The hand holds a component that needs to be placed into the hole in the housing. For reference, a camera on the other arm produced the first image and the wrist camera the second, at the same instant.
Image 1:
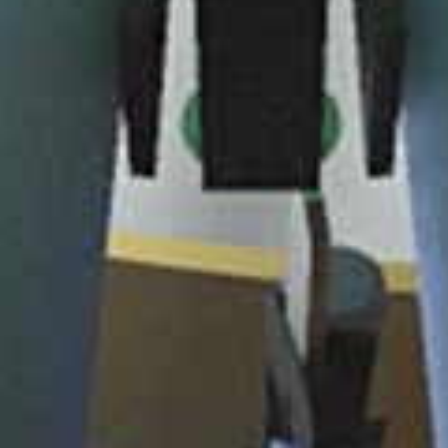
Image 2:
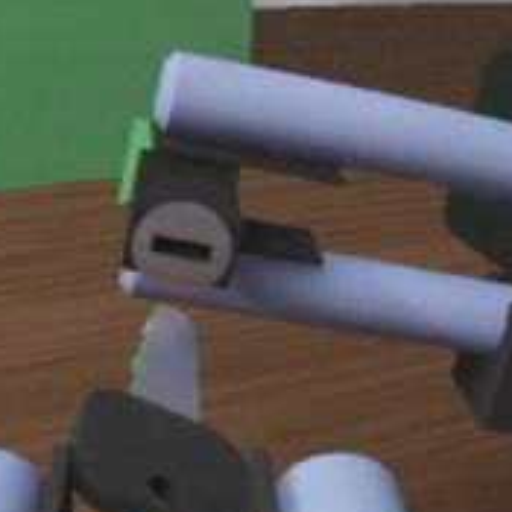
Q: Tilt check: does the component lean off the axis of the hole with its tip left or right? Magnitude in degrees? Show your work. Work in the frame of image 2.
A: Tip at (165, 311)
30 mm back along its center line: (162, 430)
If it were straight, that would be at (162, 430)
The difference has a component of 0.0 px right
At about 9.42 px/mm, that's 0.0 / 9.42 = 0.0 mm
Its rear end leans asin(0.0 / 30) = 0° that way
Final answer: 0°
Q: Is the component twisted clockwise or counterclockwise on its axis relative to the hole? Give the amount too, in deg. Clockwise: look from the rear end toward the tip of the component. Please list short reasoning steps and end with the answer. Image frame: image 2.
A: Across its tip, its midline runs from (157, 307) to (173, 315)
Matched to the hole, that would run from (156, 309) to (174, 313)
So it's rolled about 14° clockwise
Final answer: 14° clockwise
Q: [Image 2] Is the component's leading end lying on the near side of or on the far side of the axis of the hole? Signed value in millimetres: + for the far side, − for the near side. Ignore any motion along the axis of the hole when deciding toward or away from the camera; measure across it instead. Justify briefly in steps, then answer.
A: Image 2: tip at (165, 311), hole at (181, 248)
Image 1: tip at (310, 189), hole at (261, 121)
Let g be the gap along the axis, d the offset away from image 2's camera, and s the offset to the right in image 2
s ≈ -2.2 mm
In image 2 it looks 8.2 mm out along the axis: 0.37 g + 0.93 d + 0.02 s = 8.2
In image 1 it looks 6.6 mm out along the axis: 0.64 g + 0.16 d + 0.75 s = 6.6
Solving: g = 11.9 mm, d = 4.1 mm
Final answer: +4.1
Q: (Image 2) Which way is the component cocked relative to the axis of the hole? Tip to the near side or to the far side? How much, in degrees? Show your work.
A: Tip at (165, 311)
30 mm back along its center line: (162, 430)
If it were straight, that would be at (162, 430)
The difference has a component of 0.0 px to the far side
At about 8.0 px/mm, that's 0.0 / 8.0 = 0.0 mm
Its rear end leans asin(0.0 / 30) = 0° that way
Final answer: 0°
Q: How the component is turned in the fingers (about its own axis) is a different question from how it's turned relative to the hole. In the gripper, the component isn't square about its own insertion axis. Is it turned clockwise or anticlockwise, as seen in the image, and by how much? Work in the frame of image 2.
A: clockwise, 25°
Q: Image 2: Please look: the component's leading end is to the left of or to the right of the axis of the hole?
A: Left
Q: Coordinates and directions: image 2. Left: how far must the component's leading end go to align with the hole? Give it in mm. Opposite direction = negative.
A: -2.2
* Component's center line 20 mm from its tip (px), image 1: (305, 301)
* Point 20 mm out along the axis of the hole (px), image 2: (182, 309)
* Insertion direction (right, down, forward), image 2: [0.02, -0.38, 0.92]
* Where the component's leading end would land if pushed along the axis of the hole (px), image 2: (166, 275)
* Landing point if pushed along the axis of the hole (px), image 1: (313, 110)
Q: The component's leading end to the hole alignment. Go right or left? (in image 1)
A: Left
